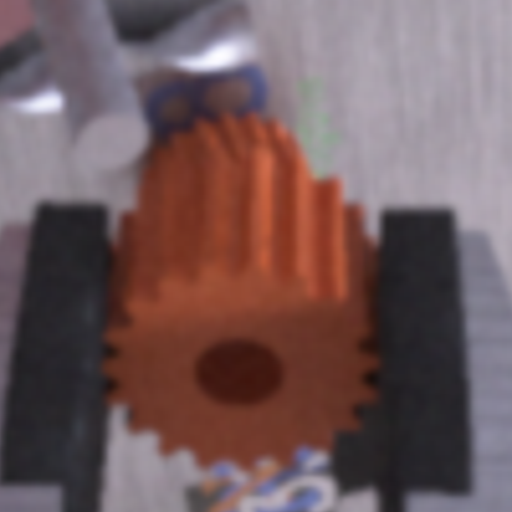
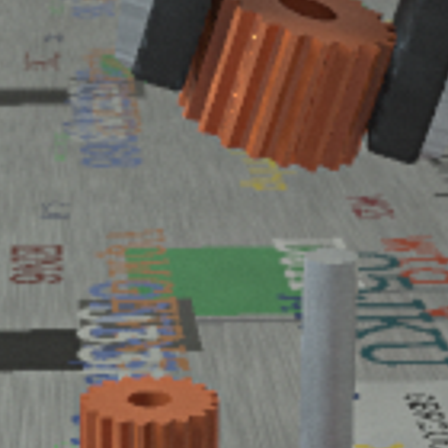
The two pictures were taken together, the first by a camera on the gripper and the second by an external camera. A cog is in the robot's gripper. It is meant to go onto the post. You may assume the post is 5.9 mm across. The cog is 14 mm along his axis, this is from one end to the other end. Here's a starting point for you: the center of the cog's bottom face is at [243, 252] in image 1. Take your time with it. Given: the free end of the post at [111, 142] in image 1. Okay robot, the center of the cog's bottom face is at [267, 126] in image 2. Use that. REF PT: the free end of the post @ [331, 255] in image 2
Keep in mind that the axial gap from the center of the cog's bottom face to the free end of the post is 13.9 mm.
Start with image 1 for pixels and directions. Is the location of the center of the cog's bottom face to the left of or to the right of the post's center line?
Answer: right
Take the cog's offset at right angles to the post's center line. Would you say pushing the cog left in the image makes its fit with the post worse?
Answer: No
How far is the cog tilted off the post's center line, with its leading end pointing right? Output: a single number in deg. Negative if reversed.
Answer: 14.1
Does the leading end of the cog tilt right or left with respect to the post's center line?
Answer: right
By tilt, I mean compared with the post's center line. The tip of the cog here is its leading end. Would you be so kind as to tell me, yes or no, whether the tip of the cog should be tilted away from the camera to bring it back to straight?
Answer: No
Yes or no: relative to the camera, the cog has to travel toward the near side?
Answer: Yes
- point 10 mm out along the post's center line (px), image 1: [140, 230]
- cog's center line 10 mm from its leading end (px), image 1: [240, 338]
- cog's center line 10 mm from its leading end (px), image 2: [296, 40]
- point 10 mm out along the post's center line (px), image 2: [333, 164]
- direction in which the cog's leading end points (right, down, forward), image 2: [-0.30, 0.89, 0.35]
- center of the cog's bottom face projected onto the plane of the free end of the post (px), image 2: [265, 253]
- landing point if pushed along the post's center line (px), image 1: [198, 128]
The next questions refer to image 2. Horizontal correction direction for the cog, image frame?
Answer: right
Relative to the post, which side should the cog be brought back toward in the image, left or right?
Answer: Right
